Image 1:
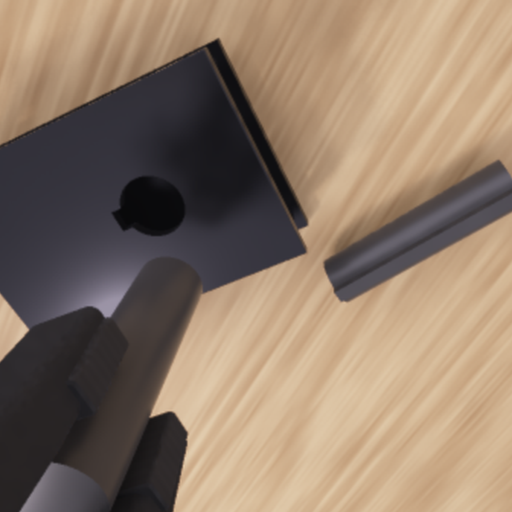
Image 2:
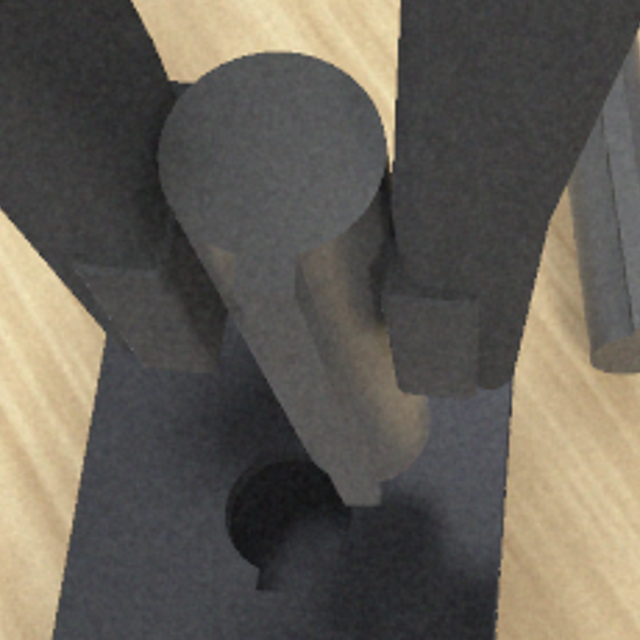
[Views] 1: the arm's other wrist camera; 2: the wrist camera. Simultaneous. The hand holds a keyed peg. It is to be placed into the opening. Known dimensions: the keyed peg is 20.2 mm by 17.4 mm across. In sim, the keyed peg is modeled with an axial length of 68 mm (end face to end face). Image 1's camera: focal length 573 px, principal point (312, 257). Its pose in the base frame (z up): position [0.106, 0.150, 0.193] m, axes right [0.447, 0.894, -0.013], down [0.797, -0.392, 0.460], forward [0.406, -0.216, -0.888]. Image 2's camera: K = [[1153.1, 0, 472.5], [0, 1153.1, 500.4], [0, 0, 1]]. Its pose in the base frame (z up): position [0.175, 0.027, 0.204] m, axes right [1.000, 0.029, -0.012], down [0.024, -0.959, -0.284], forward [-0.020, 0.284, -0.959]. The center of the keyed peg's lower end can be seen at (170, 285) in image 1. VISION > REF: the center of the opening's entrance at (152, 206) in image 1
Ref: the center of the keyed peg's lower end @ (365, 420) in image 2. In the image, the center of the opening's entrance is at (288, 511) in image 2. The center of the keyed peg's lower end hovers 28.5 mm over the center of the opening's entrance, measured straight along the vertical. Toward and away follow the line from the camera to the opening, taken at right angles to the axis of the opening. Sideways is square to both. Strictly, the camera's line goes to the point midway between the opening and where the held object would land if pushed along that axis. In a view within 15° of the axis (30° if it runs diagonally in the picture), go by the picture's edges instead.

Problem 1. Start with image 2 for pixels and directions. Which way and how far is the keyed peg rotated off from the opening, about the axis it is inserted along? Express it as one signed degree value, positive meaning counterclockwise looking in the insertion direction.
+3°
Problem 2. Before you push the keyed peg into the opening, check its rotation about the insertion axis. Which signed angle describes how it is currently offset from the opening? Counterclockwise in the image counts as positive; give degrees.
+3°
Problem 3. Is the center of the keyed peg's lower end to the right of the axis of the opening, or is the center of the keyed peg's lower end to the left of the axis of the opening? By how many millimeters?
15.2 mm right
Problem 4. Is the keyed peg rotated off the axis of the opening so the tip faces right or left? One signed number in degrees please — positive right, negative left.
1
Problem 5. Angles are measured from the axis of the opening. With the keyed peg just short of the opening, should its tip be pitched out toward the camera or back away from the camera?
Out toward the camera
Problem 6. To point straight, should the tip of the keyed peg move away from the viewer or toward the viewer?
toward
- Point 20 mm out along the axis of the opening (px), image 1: (133, 234)
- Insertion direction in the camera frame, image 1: [0.01, -0.46, 0.89]
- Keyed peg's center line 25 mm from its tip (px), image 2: (341, 353)
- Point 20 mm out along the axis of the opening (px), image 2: (264, 472)
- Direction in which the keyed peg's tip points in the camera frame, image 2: [0.01, 0.23, 0.97]
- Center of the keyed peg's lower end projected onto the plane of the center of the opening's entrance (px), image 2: (383, 484)
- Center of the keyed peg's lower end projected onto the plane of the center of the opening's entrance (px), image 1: (191, 239)
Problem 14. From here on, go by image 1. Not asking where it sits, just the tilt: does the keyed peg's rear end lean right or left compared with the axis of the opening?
Left
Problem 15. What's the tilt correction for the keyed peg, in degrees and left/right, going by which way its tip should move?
2° left
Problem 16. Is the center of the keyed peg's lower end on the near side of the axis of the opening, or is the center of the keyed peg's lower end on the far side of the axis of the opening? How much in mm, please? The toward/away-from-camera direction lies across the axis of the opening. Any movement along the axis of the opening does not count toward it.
3.4 mm to the far side
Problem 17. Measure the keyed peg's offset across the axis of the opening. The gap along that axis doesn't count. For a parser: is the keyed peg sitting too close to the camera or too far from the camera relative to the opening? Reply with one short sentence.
It is too far from the camera.
